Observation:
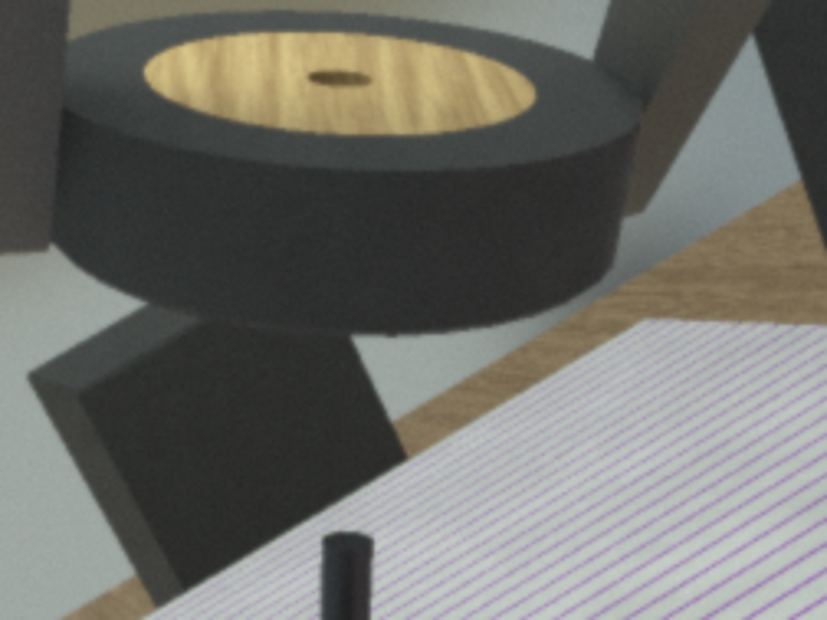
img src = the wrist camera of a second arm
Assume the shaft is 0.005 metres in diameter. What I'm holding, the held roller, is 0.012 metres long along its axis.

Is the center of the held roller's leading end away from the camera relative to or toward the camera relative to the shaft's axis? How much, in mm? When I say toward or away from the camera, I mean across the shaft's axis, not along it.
Toward, 1.9 mm

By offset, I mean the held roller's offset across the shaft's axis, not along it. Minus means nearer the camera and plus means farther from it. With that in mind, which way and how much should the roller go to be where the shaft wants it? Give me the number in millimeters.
+1.9 mm

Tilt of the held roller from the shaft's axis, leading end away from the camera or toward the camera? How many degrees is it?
Away, 9 deg

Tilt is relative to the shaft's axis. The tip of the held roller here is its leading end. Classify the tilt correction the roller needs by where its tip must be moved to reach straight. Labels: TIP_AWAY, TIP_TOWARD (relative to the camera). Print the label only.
TIP_TOWARD

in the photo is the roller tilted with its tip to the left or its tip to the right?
left
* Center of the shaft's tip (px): (347,540)
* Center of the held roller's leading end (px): (327,230)
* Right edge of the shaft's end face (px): (374,540)
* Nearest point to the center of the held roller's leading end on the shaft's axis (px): (358,226)
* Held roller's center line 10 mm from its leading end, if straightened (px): (331,102)
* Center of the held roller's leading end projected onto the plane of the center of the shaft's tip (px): (320,546)
